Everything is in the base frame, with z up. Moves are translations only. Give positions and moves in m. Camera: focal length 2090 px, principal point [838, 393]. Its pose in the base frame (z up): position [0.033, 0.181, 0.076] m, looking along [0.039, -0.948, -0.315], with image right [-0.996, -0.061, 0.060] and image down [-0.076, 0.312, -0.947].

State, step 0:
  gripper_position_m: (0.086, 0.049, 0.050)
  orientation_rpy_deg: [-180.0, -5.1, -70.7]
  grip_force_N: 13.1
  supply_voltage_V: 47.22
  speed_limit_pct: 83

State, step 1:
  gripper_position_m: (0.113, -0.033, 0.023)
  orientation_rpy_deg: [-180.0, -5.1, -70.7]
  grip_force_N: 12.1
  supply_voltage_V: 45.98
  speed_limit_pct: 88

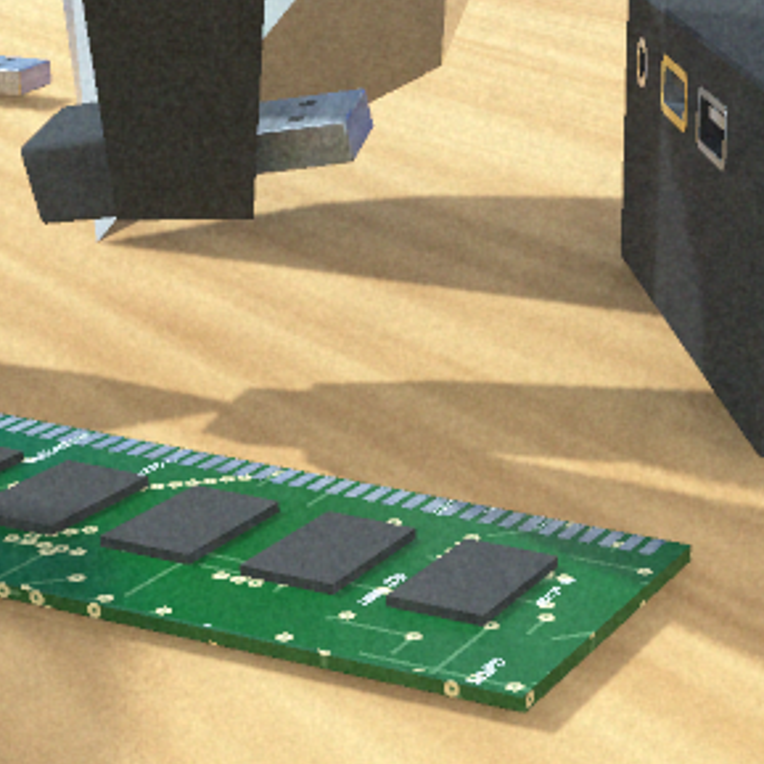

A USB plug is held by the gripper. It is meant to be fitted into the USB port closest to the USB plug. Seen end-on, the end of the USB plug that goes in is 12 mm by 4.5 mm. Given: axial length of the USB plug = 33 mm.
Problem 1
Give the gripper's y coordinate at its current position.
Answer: -0.033 m
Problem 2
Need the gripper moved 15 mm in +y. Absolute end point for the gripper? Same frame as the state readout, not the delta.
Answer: (0.113, -0.018, 0.023)
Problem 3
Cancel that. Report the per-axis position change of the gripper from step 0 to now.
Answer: (0.027, -0.082, -0.027)
